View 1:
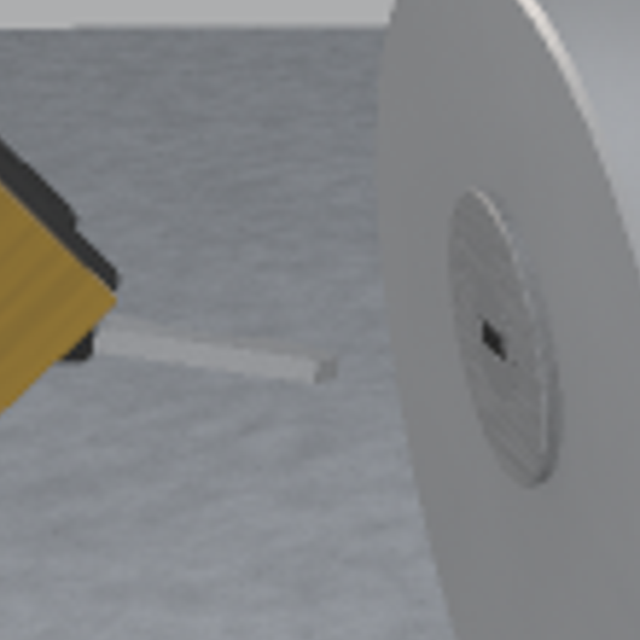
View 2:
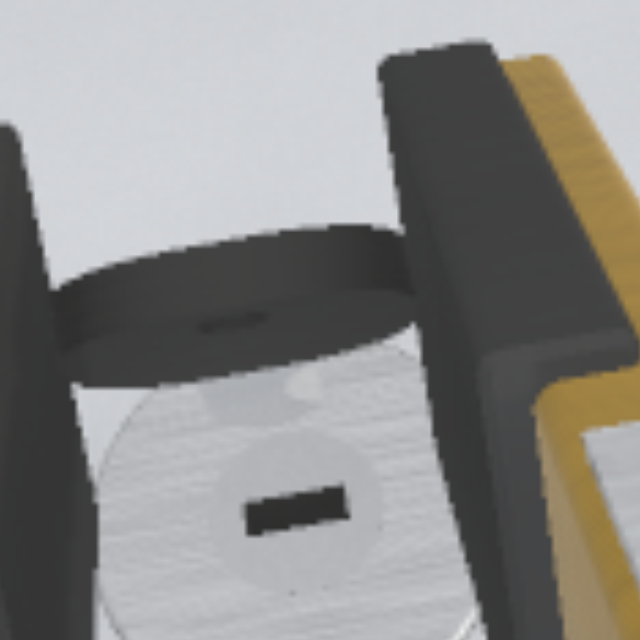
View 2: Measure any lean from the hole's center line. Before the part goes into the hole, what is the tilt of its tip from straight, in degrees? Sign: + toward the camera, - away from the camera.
-19.2°
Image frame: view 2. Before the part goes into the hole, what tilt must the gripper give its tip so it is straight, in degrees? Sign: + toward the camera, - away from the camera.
+19.2°
